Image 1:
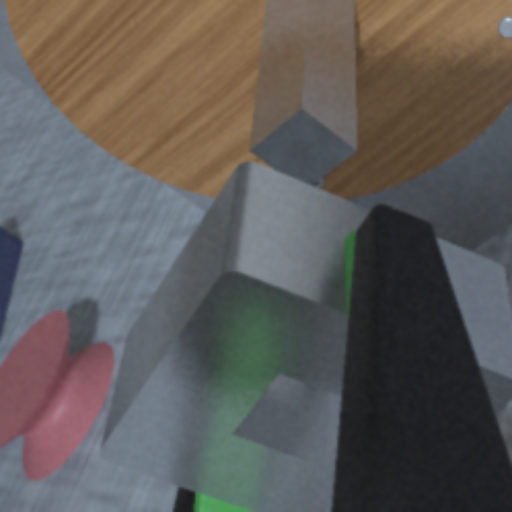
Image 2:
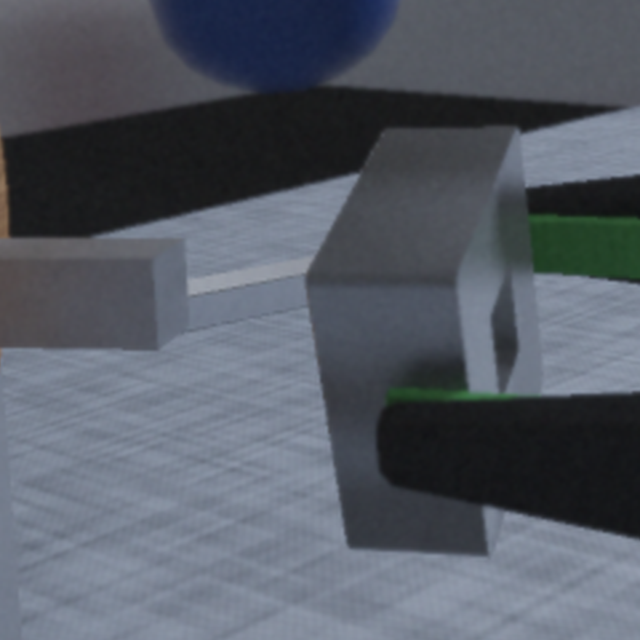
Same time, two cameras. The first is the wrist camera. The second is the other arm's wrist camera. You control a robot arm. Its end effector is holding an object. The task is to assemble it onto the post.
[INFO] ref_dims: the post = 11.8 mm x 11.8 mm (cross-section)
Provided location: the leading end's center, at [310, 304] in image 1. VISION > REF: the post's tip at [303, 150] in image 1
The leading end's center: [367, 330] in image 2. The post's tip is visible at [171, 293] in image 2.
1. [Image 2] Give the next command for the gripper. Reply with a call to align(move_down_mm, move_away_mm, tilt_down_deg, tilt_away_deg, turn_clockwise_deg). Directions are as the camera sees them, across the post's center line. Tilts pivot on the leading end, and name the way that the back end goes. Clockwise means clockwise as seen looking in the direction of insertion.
align(-4.4, 0.5, -1, 2, 17)
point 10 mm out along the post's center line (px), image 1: [300, 196]
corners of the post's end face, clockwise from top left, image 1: [249, 151], [301, 107], [356, 150], [304, 192]
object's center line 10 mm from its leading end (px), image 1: [306, 368]
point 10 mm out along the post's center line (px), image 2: [246, 294]
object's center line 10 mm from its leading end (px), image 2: [445, 332]
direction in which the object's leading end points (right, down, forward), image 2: [-0.97, 0.01, 0.24]
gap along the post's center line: 26 mm
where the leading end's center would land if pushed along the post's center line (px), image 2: [169, 327]
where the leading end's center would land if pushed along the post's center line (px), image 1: [315, 170]
